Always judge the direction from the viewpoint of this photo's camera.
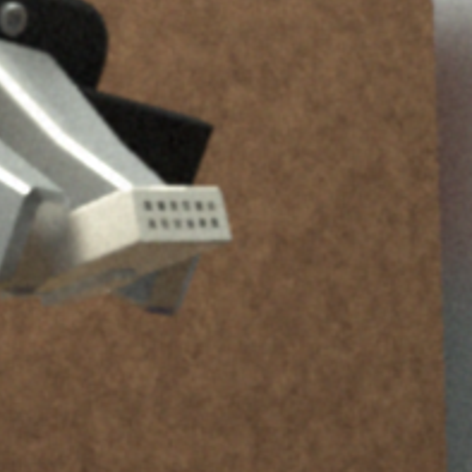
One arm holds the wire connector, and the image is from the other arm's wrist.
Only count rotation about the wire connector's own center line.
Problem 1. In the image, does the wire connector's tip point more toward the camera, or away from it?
Toward

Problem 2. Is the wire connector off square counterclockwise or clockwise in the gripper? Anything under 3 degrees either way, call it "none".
Counterclockwise
